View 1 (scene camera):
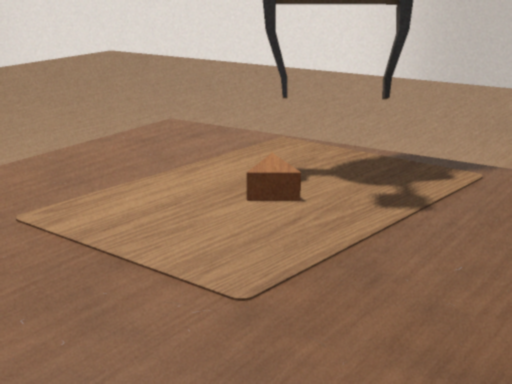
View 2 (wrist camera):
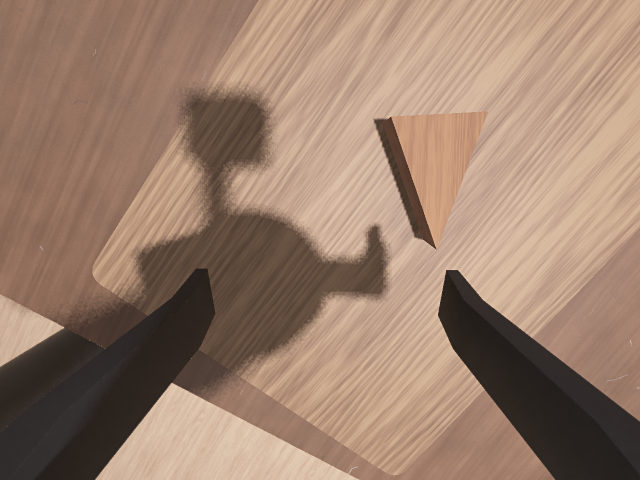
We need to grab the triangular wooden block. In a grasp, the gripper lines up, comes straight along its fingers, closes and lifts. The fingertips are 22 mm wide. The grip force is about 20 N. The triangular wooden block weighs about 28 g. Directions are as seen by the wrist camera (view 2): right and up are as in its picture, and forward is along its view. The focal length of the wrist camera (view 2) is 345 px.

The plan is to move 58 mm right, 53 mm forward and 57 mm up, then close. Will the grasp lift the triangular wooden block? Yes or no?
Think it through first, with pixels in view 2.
Open fingertips: [345, 176] and [513, 176]
Their height above the table: 16 mm
Way in: clear.
The fingers overlap it by 14 mm from their tips.
Width at the pads: 33 mm
Once gripped, the pads press on it about 20° from head-on.
Weight: about 28 g
Center of mass: [430, 162]
The pads can hold that.
Answer: Yes

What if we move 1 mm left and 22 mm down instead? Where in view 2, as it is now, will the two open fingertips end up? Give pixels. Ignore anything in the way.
[208, 347] and [438, 349]

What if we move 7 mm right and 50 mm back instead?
[178, 322] and [537, 324]
